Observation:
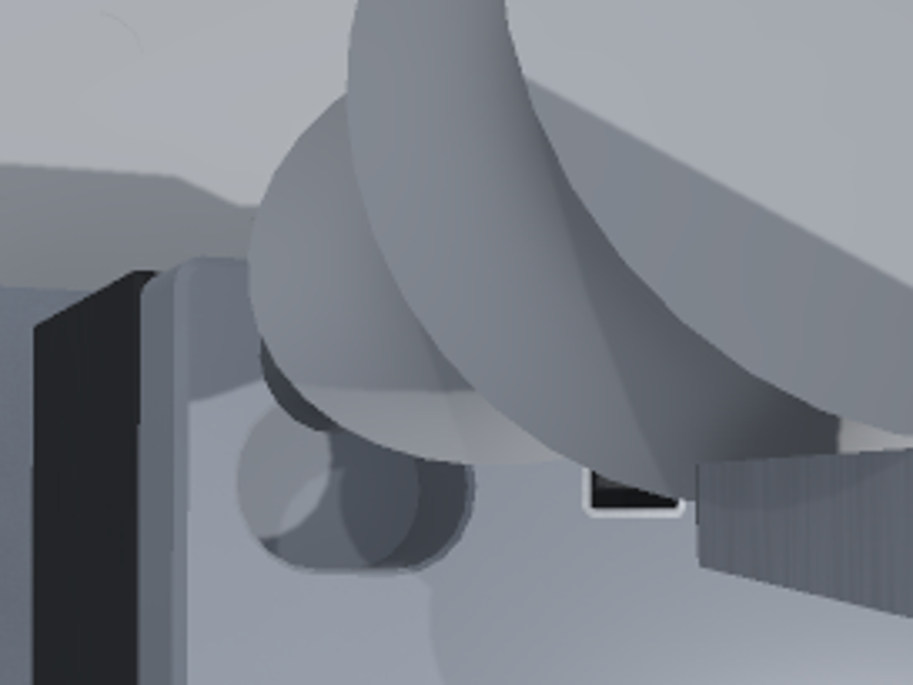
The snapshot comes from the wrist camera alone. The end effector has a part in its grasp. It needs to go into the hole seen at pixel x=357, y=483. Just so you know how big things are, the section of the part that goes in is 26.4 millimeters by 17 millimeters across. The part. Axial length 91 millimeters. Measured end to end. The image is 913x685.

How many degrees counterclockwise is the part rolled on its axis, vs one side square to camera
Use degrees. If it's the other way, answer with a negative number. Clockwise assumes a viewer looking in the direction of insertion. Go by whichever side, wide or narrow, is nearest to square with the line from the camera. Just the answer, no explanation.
-13
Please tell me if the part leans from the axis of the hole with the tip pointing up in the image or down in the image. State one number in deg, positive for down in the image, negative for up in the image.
+7
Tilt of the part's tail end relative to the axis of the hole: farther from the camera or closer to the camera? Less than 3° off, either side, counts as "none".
none
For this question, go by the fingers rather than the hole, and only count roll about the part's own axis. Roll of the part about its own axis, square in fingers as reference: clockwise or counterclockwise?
counterclockwise
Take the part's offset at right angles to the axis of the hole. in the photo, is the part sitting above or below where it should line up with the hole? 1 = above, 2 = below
1
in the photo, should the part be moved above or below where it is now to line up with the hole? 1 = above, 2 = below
2
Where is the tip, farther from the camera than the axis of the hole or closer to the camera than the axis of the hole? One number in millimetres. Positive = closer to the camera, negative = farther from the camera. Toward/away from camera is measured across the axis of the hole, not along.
+1.5
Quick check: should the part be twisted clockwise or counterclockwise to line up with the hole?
clockwise
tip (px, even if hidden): [364, 349]
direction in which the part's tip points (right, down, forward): [-0.23, 0.15, 0.96]
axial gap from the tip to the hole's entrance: 12.0 mm
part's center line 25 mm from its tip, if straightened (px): [472, 318]
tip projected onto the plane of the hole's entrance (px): [322, 361]
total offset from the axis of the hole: 15.1 mm
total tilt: 7°
